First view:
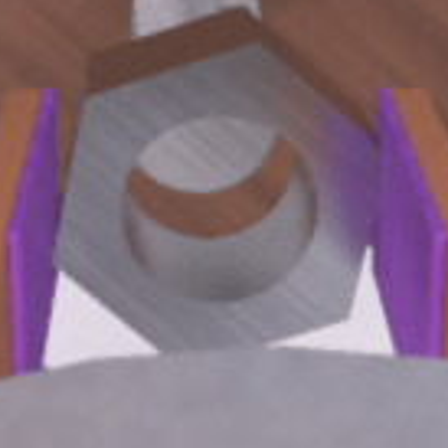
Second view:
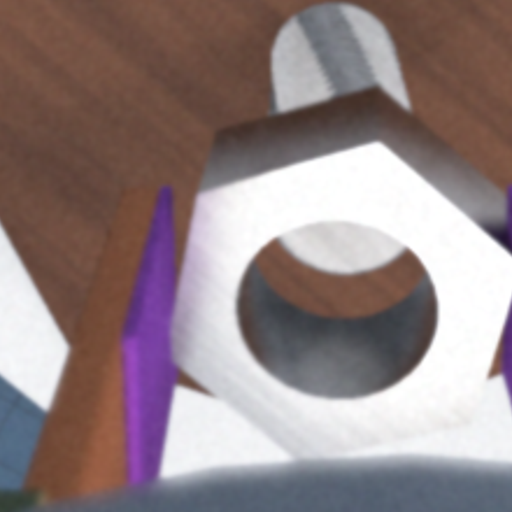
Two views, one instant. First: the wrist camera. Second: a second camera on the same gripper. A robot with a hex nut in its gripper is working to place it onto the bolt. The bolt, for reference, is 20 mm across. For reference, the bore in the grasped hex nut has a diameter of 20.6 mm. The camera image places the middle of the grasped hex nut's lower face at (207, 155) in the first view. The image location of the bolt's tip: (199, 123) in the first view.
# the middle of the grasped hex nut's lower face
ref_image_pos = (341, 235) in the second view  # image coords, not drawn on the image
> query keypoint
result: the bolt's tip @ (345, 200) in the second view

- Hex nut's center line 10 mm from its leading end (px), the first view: (214, 186)
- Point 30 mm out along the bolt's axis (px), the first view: (203, 233)
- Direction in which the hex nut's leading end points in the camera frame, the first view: [0.01, -0.19, 0.98]
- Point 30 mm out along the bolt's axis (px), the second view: (354, 311)
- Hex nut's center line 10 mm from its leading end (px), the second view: (339, 278)
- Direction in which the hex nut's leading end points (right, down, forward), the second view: [0.11, -0.32, 0.94]
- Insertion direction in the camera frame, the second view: [0.06, -0.26, 0.96]
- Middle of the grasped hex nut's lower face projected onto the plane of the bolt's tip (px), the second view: (339, 202)
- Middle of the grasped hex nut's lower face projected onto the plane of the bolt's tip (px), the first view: (205, 122)

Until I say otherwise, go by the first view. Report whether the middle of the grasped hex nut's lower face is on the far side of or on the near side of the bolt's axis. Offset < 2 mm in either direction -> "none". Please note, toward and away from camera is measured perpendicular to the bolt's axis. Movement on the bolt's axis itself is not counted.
none

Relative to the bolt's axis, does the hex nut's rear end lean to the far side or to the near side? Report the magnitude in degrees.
Near side, 3°

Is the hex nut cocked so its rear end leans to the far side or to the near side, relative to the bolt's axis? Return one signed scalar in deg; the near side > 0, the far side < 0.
3

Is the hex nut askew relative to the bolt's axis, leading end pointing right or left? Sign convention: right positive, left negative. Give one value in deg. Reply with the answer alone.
-3

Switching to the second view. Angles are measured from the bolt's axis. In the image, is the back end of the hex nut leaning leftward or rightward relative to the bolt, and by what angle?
Leftward, 3°

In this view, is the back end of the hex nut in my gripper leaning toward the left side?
Yes

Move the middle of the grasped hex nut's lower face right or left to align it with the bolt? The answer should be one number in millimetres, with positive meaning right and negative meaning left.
1

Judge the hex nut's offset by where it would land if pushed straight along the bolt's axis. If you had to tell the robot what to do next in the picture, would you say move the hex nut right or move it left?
I'd say move it right.
